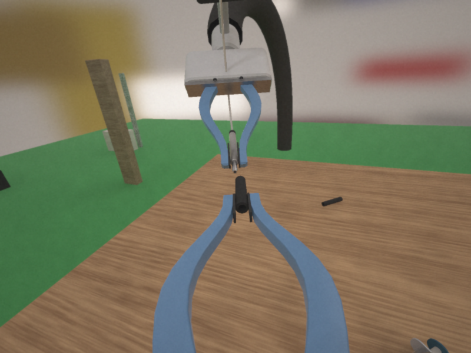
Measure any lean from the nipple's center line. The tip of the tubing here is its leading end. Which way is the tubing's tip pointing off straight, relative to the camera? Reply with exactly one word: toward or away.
away
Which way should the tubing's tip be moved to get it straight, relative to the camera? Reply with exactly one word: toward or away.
toward
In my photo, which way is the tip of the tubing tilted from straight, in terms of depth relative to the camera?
Away from the camera
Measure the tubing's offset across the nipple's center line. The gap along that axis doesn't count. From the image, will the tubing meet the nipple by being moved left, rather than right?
Yes
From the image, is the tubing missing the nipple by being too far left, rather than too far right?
No
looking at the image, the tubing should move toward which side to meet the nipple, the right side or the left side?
the left side
